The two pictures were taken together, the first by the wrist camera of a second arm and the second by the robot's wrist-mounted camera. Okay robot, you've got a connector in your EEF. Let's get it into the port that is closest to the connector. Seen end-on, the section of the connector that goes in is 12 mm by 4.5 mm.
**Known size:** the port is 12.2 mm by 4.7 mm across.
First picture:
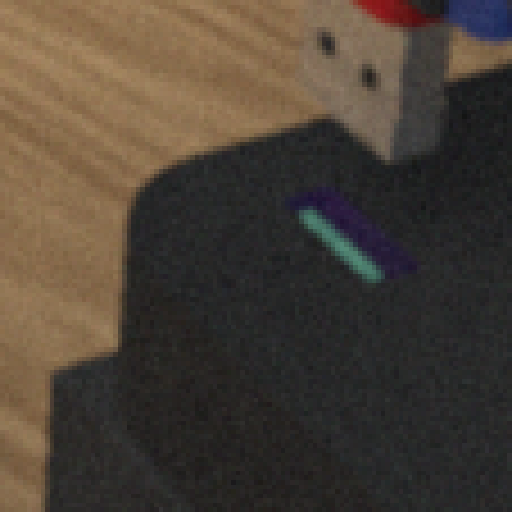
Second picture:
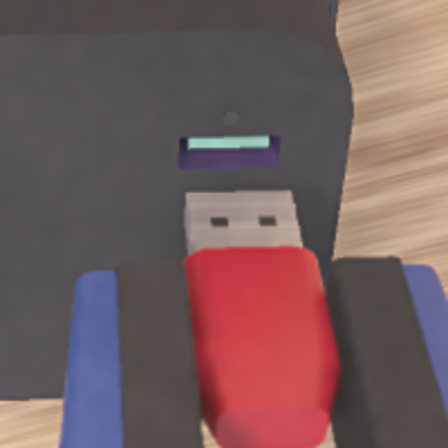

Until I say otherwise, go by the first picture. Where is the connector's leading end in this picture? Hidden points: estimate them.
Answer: (365, 117)

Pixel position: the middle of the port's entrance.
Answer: (351, 233)

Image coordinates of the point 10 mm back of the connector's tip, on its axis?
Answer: (379, 3)

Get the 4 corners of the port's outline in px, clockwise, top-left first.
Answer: (280, 200), (329, 185), (424, 268), (373, 284)

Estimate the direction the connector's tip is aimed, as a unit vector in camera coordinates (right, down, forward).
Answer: [0.00, 0.87, 0.50]

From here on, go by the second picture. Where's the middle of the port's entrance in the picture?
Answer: (229, 152)

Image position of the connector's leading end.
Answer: (237, 206)

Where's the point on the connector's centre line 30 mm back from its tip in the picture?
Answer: (266, 395)

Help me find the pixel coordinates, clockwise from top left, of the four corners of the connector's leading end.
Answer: (185, 191), (291, 189), (288, 220), (184, 223)

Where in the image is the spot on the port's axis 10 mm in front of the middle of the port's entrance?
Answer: (236, 203)

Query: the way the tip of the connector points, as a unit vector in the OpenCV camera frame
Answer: [-0.01, -0.69, 0.73]

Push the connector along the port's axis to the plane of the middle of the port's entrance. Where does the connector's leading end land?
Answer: (229, 152)

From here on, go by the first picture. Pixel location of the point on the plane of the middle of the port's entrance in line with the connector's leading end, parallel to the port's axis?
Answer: (351, 233)
